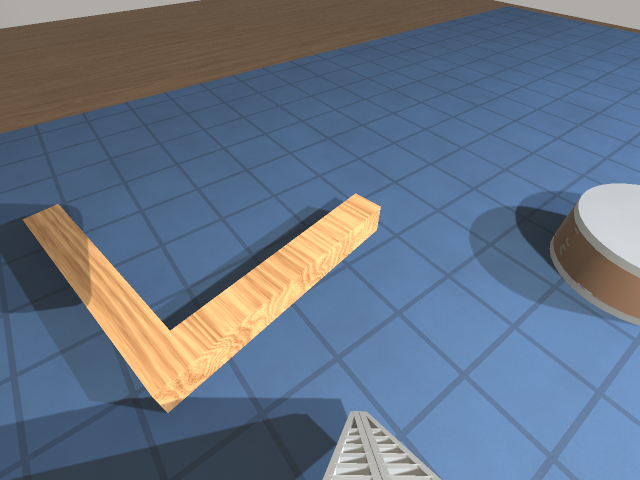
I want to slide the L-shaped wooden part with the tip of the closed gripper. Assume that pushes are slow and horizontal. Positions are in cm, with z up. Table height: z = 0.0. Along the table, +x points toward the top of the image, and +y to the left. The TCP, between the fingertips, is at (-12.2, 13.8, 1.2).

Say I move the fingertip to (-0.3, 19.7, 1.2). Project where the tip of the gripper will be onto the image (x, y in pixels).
(252, 228)

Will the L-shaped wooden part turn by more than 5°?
Yes

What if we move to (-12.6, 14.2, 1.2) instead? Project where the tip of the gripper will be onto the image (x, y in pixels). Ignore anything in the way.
(349, 440)

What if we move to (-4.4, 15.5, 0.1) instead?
(316, 289)

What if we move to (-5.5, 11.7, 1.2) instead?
(386, 294)
